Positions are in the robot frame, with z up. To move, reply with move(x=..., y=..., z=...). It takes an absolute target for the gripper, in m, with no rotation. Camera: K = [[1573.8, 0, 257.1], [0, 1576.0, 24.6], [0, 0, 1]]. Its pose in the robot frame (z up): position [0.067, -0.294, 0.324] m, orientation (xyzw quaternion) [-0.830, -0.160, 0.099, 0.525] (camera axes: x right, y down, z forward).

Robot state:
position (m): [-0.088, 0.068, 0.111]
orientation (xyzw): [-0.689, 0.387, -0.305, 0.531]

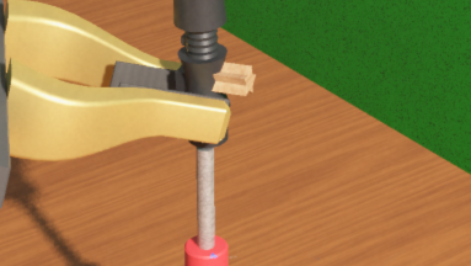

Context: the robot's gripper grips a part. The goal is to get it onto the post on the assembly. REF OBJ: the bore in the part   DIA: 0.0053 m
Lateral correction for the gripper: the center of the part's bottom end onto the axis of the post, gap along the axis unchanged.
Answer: move(x=-0.088, y=0.066, z=0.111)
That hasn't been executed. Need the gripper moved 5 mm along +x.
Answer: move(x=-0.083, y=0.068, z=0.111)
